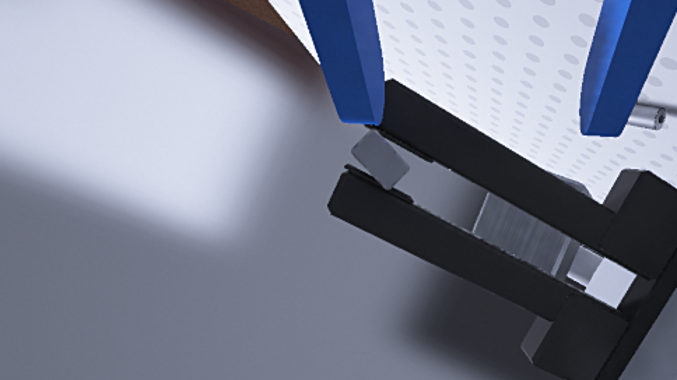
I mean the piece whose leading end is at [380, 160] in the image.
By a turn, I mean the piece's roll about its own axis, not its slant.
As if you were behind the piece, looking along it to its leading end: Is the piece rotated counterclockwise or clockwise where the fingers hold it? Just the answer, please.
counterclockwise
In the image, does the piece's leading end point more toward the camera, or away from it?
toward
